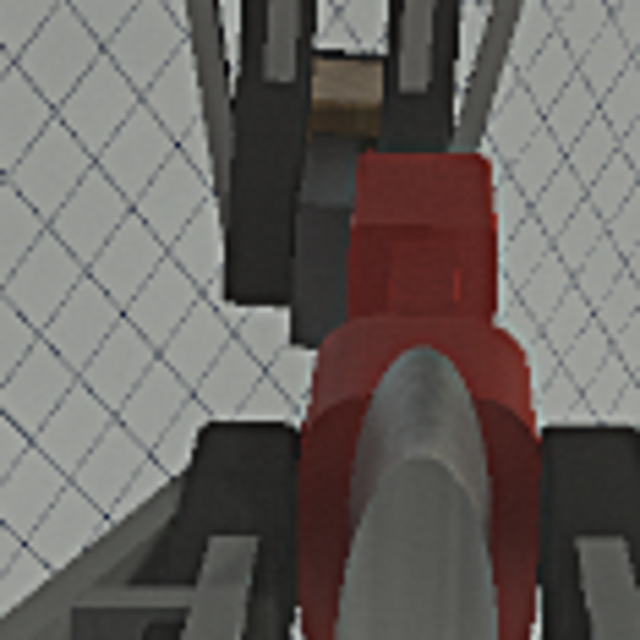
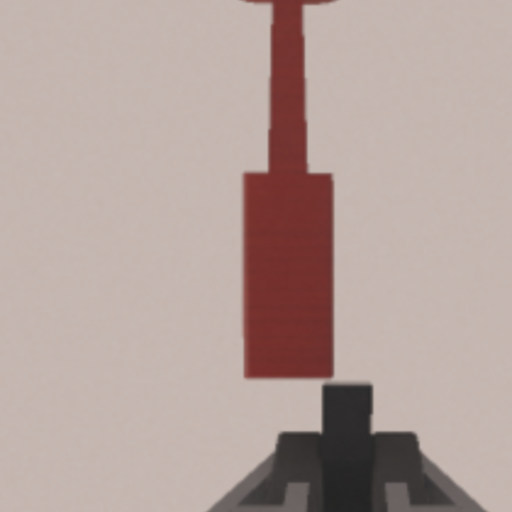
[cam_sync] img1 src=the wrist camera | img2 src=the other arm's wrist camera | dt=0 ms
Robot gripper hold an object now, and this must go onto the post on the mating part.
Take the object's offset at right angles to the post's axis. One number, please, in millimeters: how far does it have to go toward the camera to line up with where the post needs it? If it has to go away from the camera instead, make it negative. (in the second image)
-3 mm
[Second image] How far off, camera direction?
3 mm too close to the camera.
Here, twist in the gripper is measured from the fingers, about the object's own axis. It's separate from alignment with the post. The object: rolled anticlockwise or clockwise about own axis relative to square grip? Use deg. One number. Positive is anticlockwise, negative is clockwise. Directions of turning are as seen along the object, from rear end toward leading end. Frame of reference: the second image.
-1
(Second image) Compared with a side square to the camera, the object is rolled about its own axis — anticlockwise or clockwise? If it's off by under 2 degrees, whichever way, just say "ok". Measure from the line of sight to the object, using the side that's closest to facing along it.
ok
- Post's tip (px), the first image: (330, 278)
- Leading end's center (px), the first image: (422, 253)
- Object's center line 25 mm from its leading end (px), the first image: (421, 339)
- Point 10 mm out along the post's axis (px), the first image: (325, 311)
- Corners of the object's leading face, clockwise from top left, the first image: (358, 150), (491, 153), (485, 354), (355, 351)
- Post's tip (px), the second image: (347, 383)
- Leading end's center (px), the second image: (288, 377)
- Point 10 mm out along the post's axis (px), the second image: (347, 307)
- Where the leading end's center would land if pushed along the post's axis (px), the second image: (288, 384)
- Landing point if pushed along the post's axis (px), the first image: (422, 251)
